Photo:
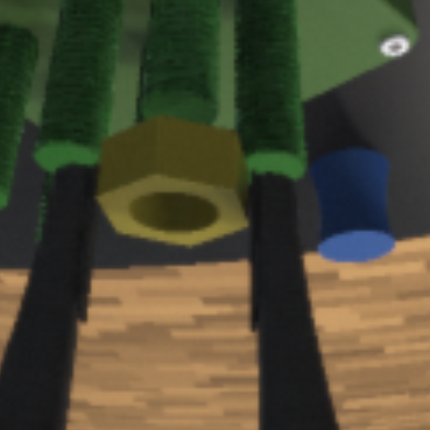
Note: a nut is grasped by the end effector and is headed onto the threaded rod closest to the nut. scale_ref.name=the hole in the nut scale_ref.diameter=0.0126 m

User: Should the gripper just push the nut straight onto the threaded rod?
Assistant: Yes. It's lined up and straight, so slide it straight on.
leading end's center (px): (176, 154)
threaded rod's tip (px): (179, 115)
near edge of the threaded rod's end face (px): (180, 93)
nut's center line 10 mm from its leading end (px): (173, 211)
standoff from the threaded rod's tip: 7 mm
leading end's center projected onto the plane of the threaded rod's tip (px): (179, 115)
